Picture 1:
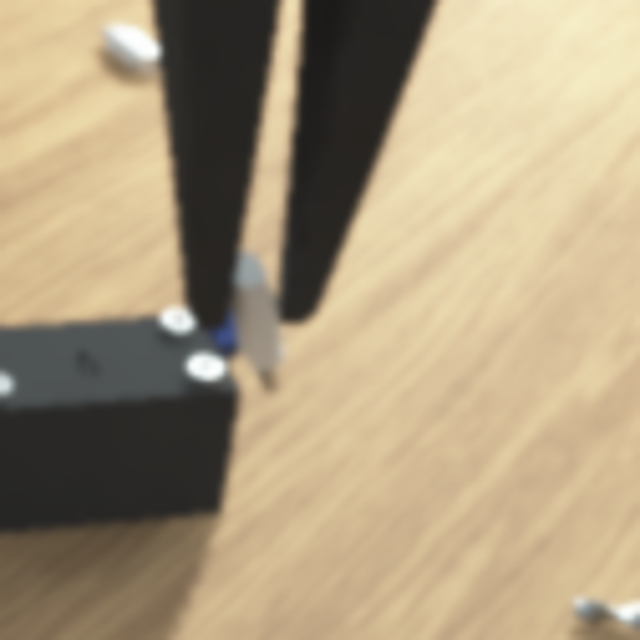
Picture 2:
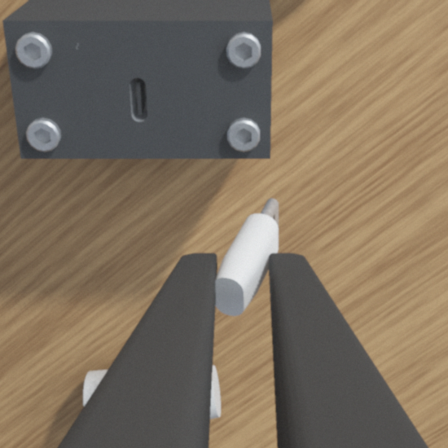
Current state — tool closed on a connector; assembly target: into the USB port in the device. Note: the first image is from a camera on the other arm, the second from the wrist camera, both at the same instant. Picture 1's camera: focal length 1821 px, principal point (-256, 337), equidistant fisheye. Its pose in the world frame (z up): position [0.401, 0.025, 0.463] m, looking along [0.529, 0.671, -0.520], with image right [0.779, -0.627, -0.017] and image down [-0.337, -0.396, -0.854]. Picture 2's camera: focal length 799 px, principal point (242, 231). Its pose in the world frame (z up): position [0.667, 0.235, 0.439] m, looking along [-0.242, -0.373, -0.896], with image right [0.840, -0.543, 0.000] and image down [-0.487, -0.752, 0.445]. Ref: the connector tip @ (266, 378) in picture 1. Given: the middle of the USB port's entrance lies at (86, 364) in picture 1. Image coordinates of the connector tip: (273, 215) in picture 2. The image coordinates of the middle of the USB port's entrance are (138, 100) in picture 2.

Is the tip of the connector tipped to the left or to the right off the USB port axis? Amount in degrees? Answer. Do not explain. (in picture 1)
14° right
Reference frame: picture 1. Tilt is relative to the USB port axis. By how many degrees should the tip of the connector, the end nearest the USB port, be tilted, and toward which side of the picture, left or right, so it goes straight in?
14° to the left
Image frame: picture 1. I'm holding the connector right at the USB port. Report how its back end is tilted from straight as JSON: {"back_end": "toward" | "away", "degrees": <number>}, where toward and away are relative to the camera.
{"back_end": "toward", "degrees": 16}
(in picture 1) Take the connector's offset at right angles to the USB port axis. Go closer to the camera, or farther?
Farther.
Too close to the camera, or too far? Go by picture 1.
Too close.
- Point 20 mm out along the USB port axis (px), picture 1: (95, 269)
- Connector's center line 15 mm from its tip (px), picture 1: (255, 318)
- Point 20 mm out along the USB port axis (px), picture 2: (125, 134)
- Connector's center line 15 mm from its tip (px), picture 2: (249, 258)
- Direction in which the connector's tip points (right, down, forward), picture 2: [0.32, -0.56, 0.77]
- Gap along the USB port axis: 8.0 mm
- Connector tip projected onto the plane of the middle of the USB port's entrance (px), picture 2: (271, 198)
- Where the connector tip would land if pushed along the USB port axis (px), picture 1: (260, 416)
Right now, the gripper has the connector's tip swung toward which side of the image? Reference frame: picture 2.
Right
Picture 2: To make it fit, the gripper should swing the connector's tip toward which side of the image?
Left
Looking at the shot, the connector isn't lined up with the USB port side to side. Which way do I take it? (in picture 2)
Left
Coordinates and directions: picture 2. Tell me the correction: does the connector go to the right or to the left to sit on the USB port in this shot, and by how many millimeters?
To the left, 29.2 millimeters
